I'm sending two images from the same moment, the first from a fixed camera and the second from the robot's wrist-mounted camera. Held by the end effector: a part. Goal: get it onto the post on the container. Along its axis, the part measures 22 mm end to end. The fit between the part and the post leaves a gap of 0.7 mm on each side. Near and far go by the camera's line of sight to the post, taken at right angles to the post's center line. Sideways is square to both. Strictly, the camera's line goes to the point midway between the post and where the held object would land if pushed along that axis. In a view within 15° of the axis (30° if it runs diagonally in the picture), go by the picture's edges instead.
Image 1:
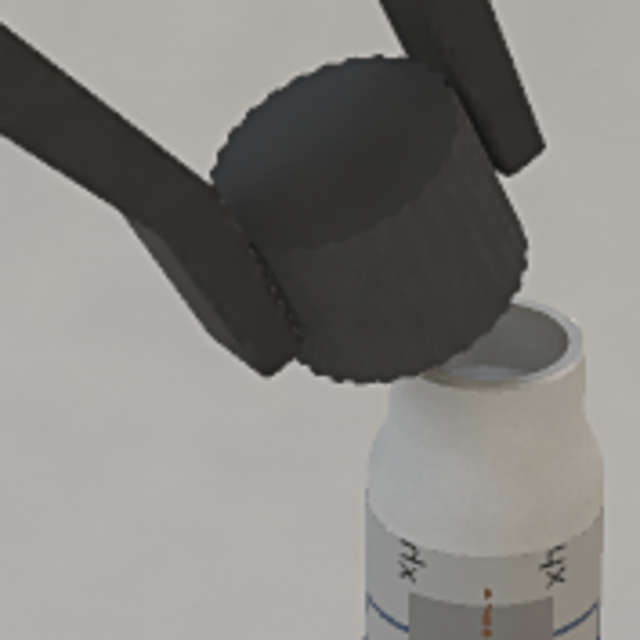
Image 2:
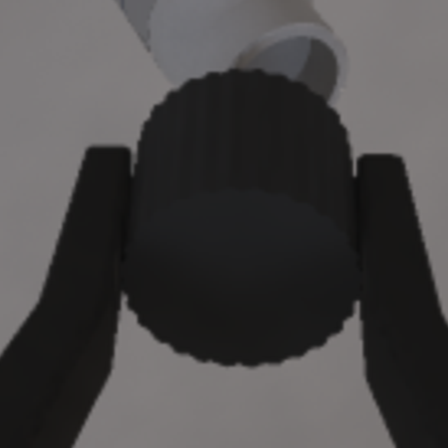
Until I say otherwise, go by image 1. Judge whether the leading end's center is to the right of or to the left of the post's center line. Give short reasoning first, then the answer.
Leading end at (405, 286), post at (488, 339)
Gap along the axis ≈ 10.3 mm
Pushed straight on, it lands at (404, 366)
Its miss has a component of 83.8 px left
Scale that way ≈ 8.84 px/mm
Offset = 83.8 / 8.84 = 9.5 mm
So: Left
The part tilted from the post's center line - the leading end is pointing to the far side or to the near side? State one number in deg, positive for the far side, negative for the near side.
16
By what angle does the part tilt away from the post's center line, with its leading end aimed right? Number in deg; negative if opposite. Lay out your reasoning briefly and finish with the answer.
Leading end at (405, 286)
20 mm back along its center line: (339, 163)
If it were straight, that would be at (406, 125)
The difference has a component of 66.5 px left
At about 9.14 px/mm, that's 66.5 / 9.14 = 7.3 mm
Its rear end leans asin(7.3 / 20) = 21° that way, so its leading end points right
So: 21
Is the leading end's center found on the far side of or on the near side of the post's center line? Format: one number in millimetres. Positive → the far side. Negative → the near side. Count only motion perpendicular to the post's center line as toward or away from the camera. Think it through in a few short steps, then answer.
Image 1: leading end at (405, 286), post at (488, 339)
Image 2: leading end at (244, 155), post at (284, 89)
Let g be the gap along the axis, d the offset away from image 1's camera, and s the offset to the right in image 1
s ≈ -9.5 mm
In image 1 it looks 5.8 mm out along the axis: 0.87 g + 0.49 d = 5.8
In image 2 it looks -9.8 mm across the axis (right is positive): 0.91 d + 0.41 s = -9.8
Solving: g = 10.3 mm, d = -6.5 mm
So: -6.5
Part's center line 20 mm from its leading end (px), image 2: (241, 269)
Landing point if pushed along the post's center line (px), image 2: (213, 109)
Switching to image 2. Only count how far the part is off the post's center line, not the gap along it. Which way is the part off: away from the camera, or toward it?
toward
